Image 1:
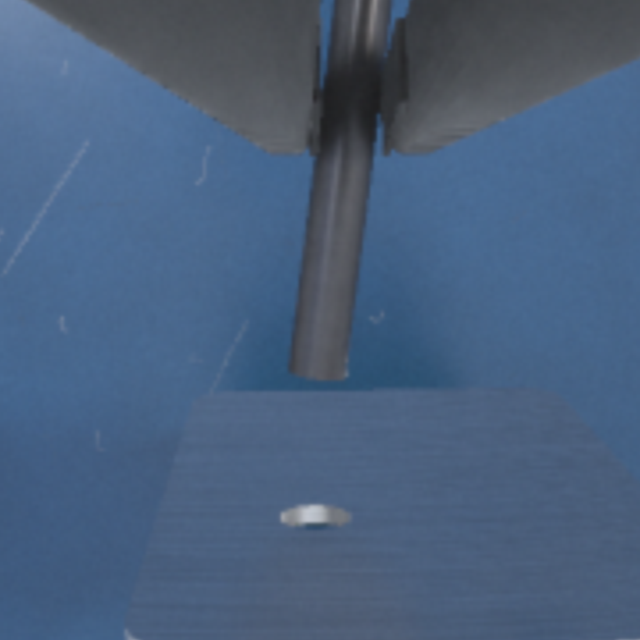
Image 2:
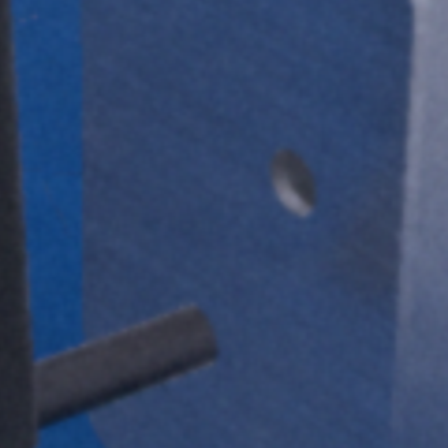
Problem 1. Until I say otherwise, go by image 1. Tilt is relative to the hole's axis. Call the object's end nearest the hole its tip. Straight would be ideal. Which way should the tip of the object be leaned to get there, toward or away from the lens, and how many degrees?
Away from the lens, 2°
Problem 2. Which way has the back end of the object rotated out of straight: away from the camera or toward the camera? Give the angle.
Away from the camera, 2°
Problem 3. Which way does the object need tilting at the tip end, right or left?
Right
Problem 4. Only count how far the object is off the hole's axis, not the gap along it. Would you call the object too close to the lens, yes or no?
No
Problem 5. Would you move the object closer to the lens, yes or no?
Yes
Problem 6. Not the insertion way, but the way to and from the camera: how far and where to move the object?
11.7 mm closer to the camera
